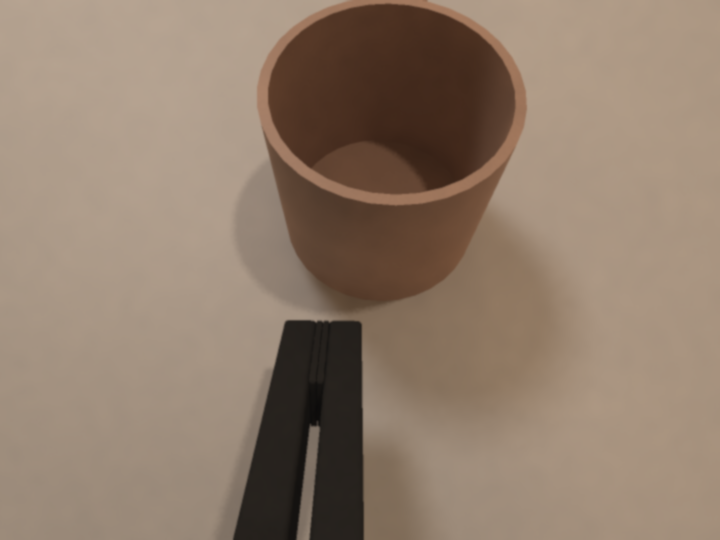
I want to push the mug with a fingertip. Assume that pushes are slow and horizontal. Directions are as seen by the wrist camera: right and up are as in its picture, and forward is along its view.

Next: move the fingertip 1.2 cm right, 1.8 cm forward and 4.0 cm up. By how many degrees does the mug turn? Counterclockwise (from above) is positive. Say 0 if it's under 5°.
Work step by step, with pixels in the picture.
The push goes from [323, 341] to [361, 223].
In the picture, it goes mostly up.
The center of mass is at [385, 162]. Projected to the push's height, it's at [387, 148].
The push's line passes through the center of mass.
Pushing up, through the center of mass, slides it with almost no turn.
Answer: 0
